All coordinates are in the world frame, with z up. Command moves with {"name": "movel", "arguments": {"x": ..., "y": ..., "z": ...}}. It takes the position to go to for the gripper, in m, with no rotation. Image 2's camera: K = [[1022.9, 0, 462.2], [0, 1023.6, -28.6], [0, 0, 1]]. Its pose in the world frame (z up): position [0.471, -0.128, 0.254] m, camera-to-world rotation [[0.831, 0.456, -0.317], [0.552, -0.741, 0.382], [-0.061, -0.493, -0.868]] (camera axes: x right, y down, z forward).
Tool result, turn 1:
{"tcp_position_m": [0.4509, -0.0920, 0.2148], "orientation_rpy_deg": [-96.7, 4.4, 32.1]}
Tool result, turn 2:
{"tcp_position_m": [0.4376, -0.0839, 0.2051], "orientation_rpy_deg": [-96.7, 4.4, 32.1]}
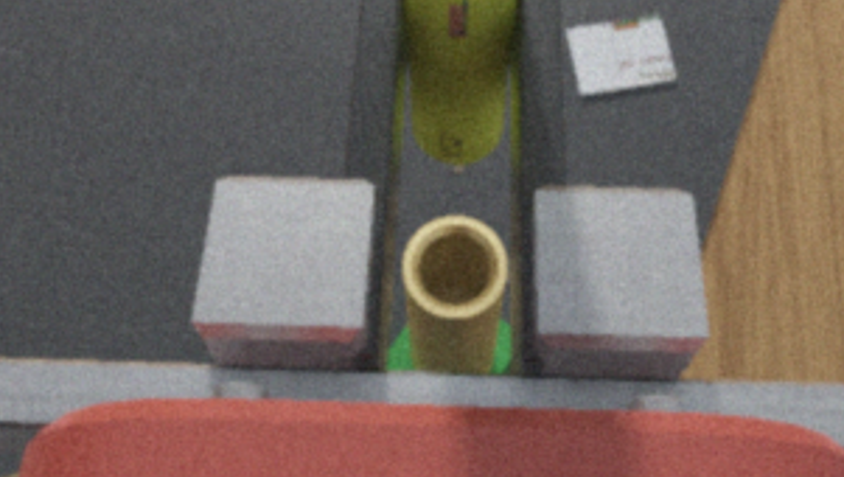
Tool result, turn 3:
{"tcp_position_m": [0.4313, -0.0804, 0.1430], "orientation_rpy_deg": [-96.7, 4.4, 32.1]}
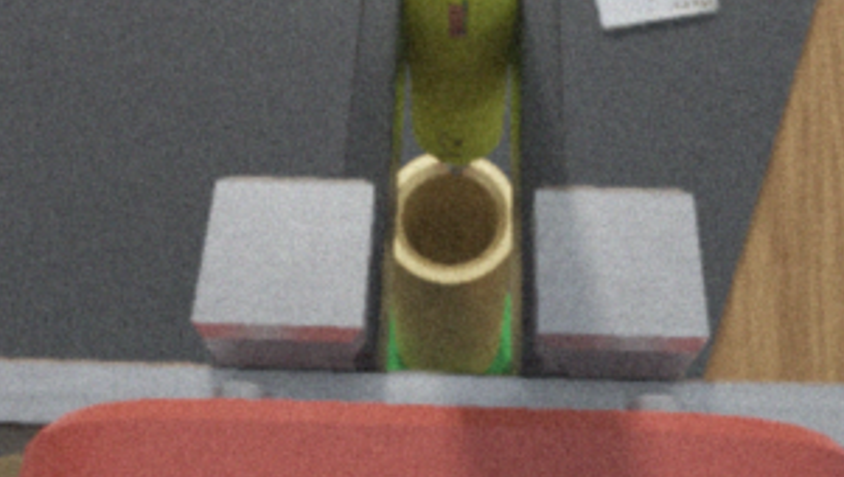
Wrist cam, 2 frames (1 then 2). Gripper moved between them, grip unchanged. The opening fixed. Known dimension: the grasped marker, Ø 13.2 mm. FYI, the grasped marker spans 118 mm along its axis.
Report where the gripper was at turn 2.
[0.4376, -0.0839, 0.2051]
